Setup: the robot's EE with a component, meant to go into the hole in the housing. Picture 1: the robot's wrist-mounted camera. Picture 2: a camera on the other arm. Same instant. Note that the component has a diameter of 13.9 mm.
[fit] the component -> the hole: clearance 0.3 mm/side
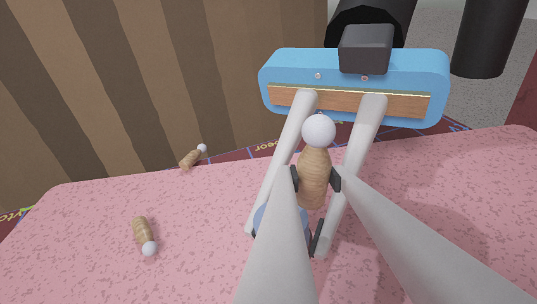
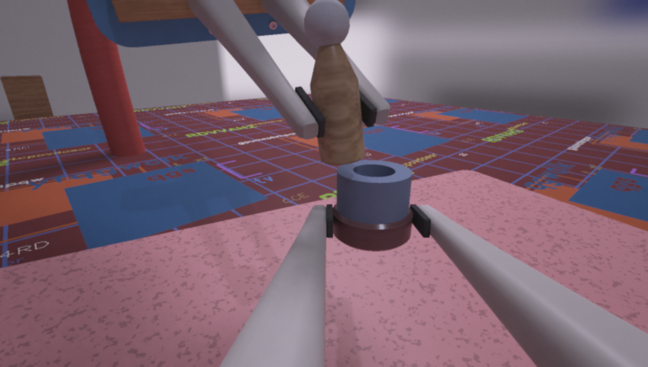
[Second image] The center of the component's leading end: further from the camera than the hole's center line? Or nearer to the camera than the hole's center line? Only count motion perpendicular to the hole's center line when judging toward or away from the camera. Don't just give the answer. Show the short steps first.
The second image: leading end at (342, 158), hole at (374, 170)
The first image: leading end at (309, 198), hole at (280, 218)
Let g be the gap along the axis, d the offset away from the second image's camera, and s the offset to the right in the second image
s ≈ -10.2 mm
In the second image it looks 3.1 mm out along the axis: 0.95 g + 0.3 d + 0.01 s = 3.1
In the first image it looks 6.7 mm out along the axis: 0.64 g - 0.63 d + 0.44 s = 6.7
Solving: g = 6.8 mm, d = -10.9 mm
Answer: Nearer

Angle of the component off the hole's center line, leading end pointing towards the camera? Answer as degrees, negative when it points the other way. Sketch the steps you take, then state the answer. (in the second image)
If it were straight, the component would be seen about 74° from end-on
It's seen about 75° from end-on
Its back end leans 75 - 74 = 1° further from the camera, so its leading end points nearer to the camera
Answer: +1

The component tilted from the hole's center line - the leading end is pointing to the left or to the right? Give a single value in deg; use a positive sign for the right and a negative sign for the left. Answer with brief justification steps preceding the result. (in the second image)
Leading end at (342, 158)
30 mm back along its center line: (330, 55)
If it were straight, that would be at (344, 54)
The difference has a component of 14.1 px to the left
At about 3.59 px/mm, that's 14.1 / 3.59 = 3.9 mm
Its back end leans asin(3.9 / 30) = 7° that way, so its leading end points to the right
Answer: +7

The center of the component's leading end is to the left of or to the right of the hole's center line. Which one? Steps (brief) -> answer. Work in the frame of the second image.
Leading end at (342, 158), hole at (374, 170)
Gap along the axis ≈ 6.8 mm
Pushed straight in, it lands at (342, 179)
Its miss has a component of 31.0 px to the left
Scale that way ≈ 3.04 px/mm
Offset = 31.0 / 3.04 = 10.2 mm
Answer: Left
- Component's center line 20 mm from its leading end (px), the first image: (313, 166)
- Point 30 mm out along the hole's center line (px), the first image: (272, 168)
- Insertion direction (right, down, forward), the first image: [0.12, 0.80, 0.59]
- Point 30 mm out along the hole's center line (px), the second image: (378, 78)
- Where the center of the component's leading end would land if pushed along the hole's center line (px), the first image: (310, 208)
